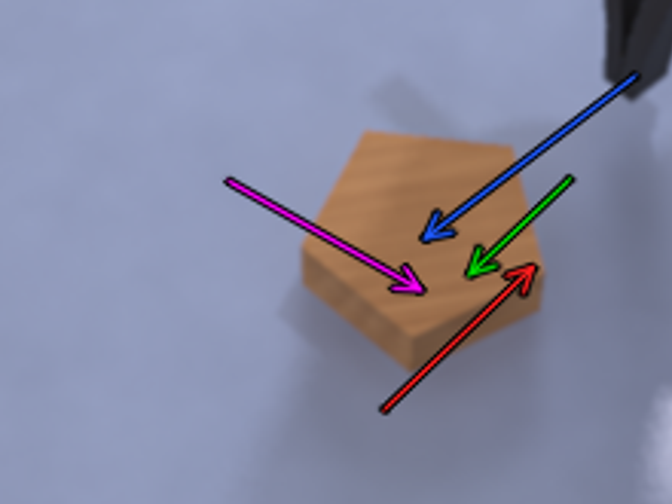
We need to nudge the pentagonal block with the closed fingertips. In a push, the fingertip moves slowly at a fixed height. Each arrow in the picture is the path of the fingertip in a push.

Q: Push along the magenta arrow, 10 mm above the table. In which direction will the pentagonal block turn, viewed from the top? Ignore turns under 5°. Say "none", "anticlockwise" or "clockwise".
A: anticlockwise
